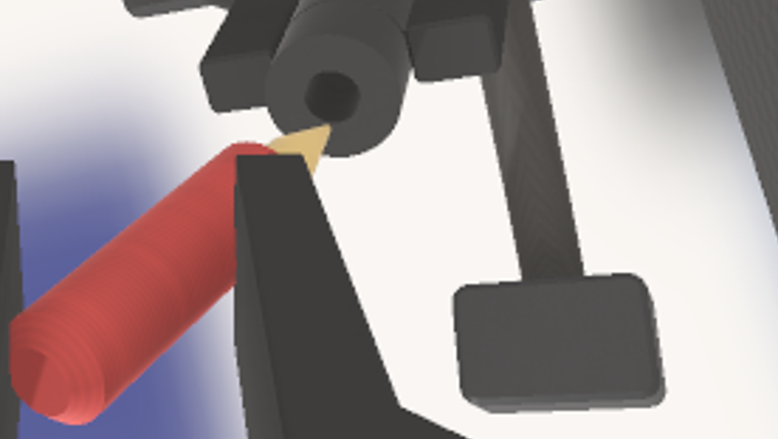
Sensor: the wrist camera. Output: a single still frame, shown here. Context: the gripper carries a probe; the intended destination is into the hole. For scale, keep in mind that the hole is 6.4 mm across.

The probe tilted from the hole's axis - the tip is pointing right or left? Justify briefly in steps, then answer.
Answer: Tip at [327, 128]
50 mm back along its center line: [44, 376]
If it were straight, that would be at [226, 426]
The difference has a component of 190.9 px left
At about 12.92 px/mm, that's 190.9 / 12.92 = 14.8 mm
Its rear end leans asin(14.8 / 50) = 17° that way, so its tip points right
=> Right

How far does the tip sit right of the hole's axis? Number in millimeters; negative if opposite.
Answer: +0.6

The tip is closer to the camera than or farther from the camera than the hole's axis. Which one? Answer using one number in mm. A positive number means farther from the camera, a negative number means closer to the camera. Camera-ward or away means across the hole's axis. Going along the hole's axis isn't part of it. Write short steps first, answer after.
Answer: Tip at [327, 128], hole at [332, 97]
Gap along the axis ≈ 10.0 mm
Pushed straight in, it lands at [341, 88]
Its miss has a component of 11.2 px closer to the camera
Scale that way ≈ 7.94 px/mm
Offset = 11.2 / 7.94 = 1.4 mm
=> -1.4

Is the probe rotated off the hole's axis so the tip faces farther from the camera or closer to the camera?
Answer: Closer

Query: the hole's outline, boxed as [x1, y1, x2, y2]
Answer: [303, 71, 360, 122]

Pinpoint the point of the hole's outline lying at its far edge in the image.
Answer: [323, 120]

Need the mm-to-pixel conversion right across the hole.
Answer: 9.1
